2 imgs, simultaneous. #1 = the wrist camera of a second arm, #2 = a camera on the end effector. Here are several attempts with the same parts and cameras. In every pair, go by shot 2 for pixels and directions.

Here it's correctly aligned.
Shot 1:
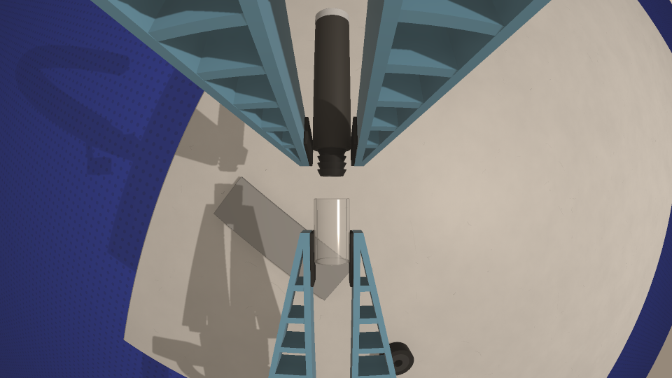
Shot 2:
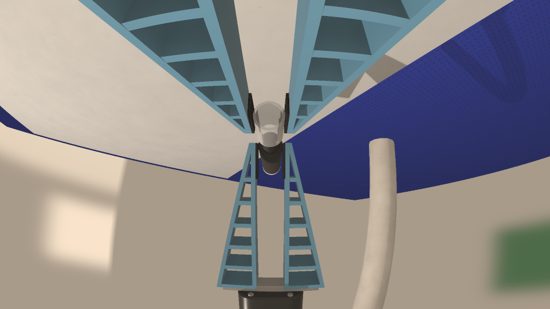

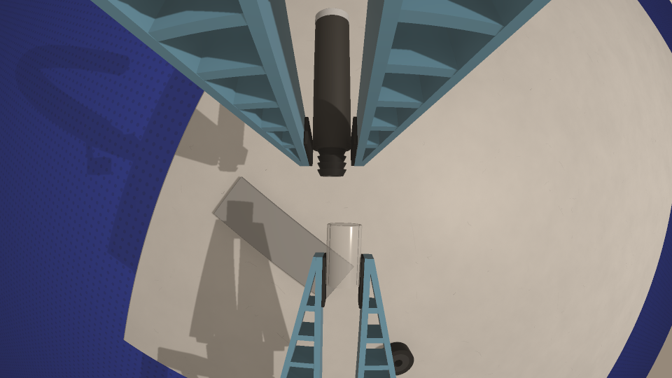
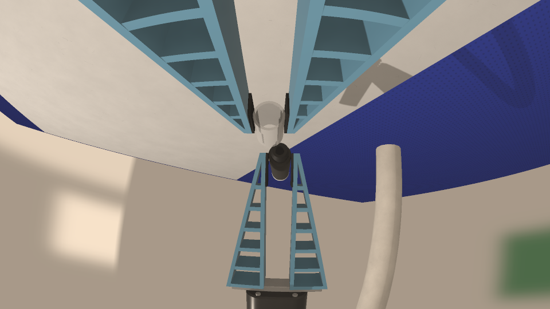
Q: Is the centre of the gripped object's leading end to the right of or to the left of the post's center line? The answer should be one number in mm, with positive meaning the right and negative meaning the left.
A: -6.4
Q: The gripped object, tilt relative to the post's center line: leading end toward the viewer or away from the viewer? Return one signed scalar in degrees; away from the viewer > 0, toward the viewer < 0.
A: 0
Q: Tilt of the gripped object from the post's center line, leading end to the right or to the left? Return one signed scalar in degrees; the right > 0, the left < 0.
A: -2

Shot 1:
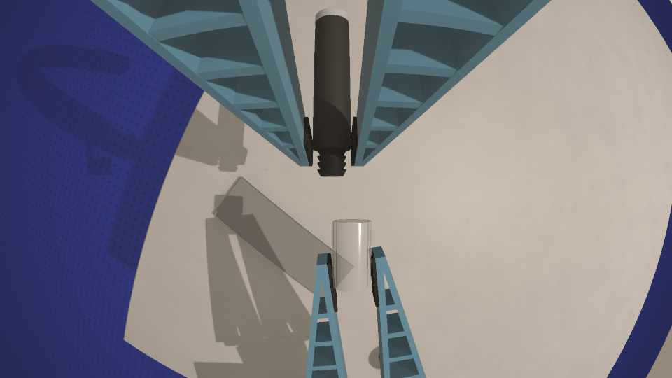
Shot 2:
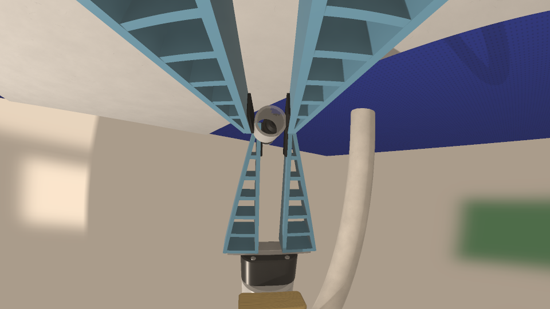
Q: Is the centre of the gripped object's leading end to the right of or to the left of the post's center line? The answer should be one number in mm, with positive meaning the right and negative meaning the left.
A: -10.4
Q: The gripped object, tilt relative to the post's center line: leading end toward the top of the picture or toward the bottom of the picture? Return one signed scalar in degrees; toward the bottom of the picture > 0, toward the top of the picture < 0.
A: 0
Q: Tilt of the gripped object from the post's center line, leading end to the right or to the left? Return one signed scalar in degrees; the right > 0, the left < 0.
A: 0
